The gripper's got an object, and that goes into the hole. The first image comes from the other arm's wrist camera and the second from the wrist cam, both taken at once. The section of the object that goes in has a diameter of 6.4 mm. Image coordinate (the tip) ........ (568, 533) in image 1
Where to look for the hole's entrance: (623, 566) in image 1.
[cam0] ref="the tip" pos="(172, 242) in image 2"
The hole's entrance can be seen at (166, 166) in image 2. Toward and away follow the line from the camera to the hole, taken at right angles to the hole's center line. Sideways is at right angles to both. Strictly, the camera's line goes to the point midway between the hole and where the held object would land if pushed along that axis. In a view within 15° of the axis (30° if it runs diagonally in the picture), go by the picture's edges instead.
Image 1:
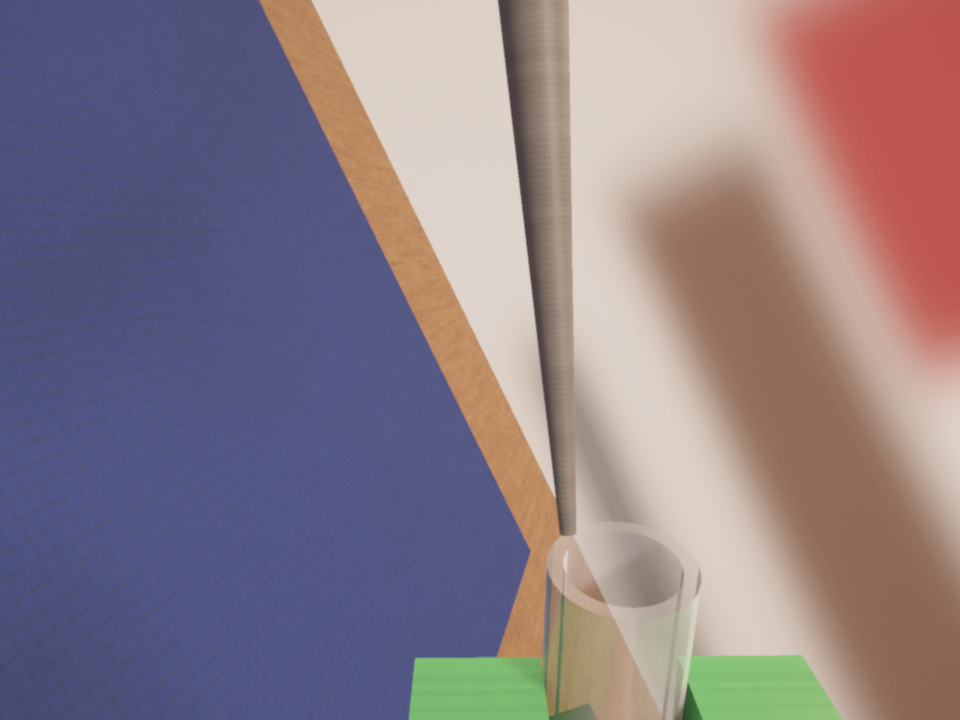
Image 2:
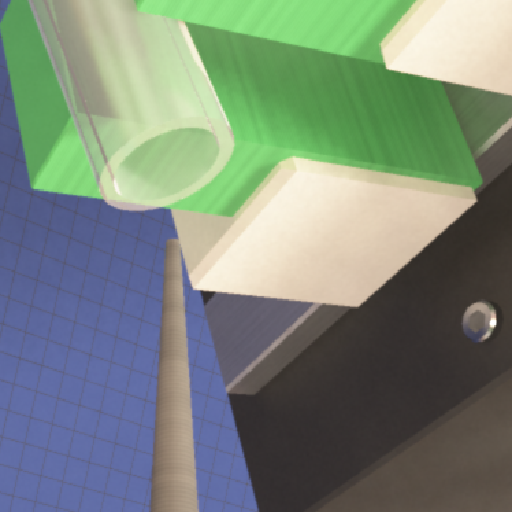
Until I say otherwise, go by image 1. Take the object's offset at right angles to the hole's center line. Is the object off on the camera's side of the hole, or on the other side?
the camera's side
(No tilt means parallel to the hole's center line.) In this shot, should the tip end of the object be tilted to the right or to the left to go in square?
It should be tilted to the left.
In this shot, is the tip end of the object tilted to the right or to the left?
It's tilted to the right.
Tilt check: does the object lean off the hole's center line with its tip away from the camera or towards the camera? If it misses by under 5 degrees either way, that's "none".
towards
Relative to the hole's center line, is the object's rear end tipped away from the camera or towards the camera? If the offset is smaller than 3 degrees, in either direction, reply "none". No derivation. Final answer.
away
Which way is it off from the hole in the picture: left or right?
Left
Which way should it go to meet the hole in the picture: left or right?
Right
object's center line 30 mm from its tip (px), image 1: (541, 131)
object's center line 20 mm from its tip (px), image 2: (173, 441)
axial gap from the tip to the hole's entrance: 4.6 mm
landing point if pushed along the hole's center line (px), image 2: (156, 202)
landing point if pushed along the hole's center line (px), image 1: (565, 581)
